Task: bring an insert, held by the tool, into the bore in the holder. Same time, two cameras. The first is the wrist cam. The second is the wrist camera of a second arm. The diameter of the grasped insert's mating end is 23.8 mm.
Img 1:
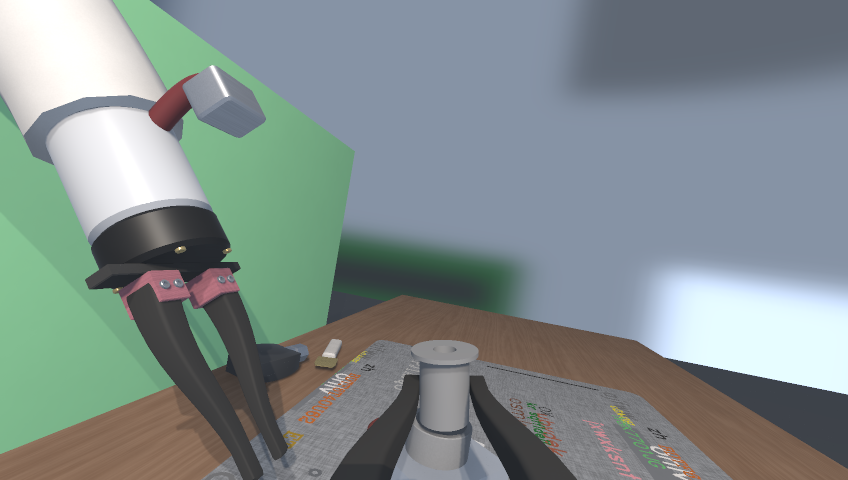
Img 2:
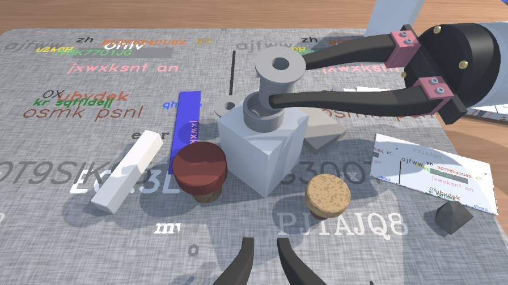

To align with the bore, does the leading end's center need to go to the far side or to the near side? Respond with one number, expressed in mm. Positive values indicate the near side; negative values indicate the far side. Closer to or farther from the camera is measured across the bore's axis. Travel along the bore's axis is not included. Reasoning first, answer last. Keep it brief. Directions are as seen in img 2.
Img 2: leading end at [274, 97], bore at [264, 104]
Img 1: leading end at [444, 418], bore at [441, 421]
Let g be the gap along the axis, d the offset away from img 2's camera, and s the offset to the right in img 2
s ≈ 7.6 mm
In img 2 it looks 5.1 mm out along the axis: 0.73 g + 0.68 d - 0.02 s = 5.1
In img 1 it looks 1.2 mm across the axis (right is positive): 0.99 d - 0.12 s = 1.2
Solving: g = 5.2 mm, d = 2.1 mm
=> 2.1
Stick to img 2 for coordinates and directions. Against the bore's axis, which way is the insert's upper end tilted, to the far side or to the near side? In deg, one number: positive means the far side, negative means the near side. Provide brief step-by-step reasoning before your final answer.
If it were straight, the insert would be seen about 48° from end-on
It's seen about 40° from end-on
Its upper end leans 48 - 40 = 8° to the near side, so its leading end points to the far side
=> -8
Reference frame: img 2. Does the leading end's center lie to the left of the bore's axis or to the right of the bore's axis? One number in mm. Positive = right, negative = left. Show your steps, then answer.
Leading end at [274, 97], bore at [264, 104]
Gap along the axis ≈ 5.2 mm
Pushed straight in, it lands at [274, 102]
Its miss has a component of 10.1 px right
Scale that way ≈ 1.33 px/mm
Offset = 10.1 / 1.33 = 7.6 mm
=> 7.6
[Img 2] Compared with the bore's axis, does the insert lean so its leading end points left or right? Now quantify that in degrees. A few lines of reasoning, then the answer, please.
Leading end at [274, 97]
30 mm back along its center line: [279, 67]
If it were straight, that would be at [277, 62]
The difference has a component of 2.5 px right
At about 1.56 px/mm, that's 2.5 / 1.56 = 1.6 mm
Its upper end leans asin(1.6 / 30) = 3° that way, so its leading end points left
=> 3° left
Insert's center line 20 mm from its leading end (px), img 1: [444, 376]
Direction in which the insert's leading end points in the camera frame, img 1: [-0.01, 1.00, 0.02]
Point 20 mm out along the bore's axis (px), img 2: [264, 82]
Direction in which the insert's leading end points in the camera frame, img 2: [-0.04, 0.50, 0.87]
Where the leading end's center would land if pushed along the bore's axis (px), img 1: [442, 429]
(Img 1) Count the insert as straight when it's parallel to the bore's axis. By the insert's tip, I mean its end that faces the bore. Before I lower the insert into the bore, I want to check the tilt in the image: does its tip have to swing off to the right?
No
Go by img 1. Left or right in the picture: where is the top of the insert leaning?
Left
